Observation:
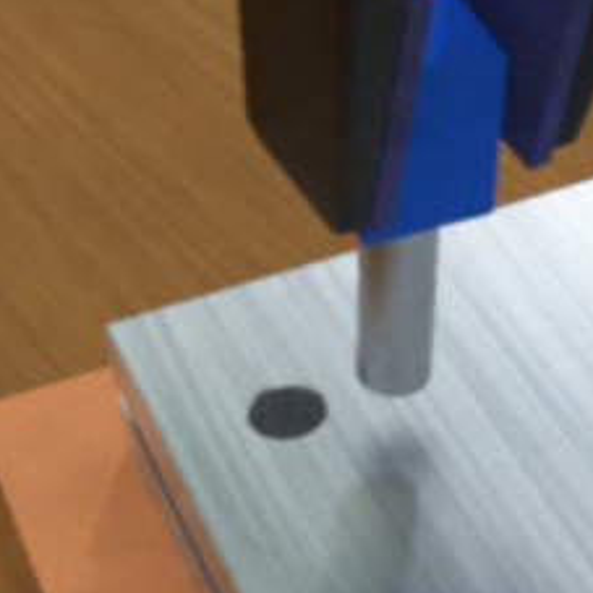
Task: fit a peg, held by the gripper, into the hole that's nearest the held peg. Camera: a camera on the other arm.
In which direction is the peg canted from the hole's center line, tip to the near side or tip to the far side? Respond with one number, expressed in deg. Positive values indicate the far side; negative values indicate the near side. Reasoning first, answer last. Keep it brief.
If it were straight, the peg would be seen about 49° from end-on
It's seen about 46° from end-on
Its back end leans 49 - 46 = 3° to the near side, so its tip points to the far side
Answer: +3

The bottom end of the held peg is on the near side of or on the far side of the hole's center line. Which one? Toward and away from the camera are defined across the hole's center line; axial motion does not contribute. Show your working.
Tip at [393, 370], hole at [286, 410]
Gap along the axis ≈ 5.5 mm
Pushed straight in, it lands at [396, 413]
Its miss has a component of 12.1 px to the near side
Scale that way ≈ 6.92 px/mm
Offset = 12.1 / 6.92 = 1.7 mm
Answer: Near side

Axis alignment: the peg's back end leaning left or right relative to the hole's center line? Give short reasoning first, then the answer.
Tip at [393, 370]
20 mm back along its center line: [400, 207]
If it were straight, that would be at [382, 200]
The difference has a component of 16.6 px right
At about 11.35 px/mm, that's 16.6 / 11.35 = 1.5 mm
Its back end leans asin(1.5 / 20) = 4° that way, so its tip points left
Answer: Right
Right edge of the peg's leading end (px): [431, 369]
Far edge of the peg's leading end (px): [390, 344]
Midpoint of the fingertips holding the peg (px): [410, 141]
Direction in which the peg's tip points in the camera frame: [-0.05, 0.71, 0.70]
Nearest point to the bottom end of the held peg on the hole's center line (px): [281, 368]
